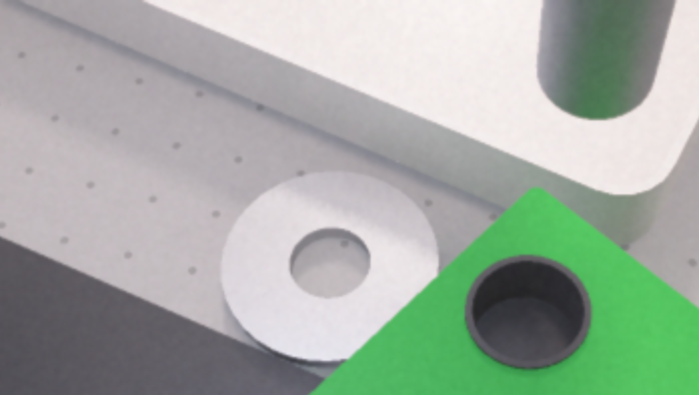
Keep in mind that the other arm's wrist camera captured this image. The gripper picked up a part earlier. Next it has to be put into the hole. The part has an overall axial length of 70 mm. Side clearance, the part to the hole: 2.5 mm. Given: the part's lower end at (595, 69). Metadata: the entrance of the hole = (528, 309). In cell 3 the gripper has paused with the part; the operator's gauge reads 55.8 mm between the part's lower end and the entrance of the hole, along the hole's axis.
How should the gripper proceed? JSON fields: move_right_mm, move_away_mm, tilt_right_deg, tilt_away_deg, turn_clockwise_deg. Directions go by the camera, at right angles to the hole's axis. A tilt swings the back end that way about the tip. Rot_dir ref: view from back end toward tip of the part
{"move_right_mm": -5.7, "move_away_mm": -12.6, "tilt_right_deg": 0, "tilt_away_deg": 3, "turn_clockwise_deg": 0}
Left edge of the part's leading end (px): (536, 61)
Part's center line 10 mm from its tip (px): (604, 22)
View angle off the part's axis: 39.9°
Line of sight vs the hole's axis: 29.5°
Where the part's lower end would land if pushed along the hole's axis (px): (562, 262)
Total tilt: 3.4°
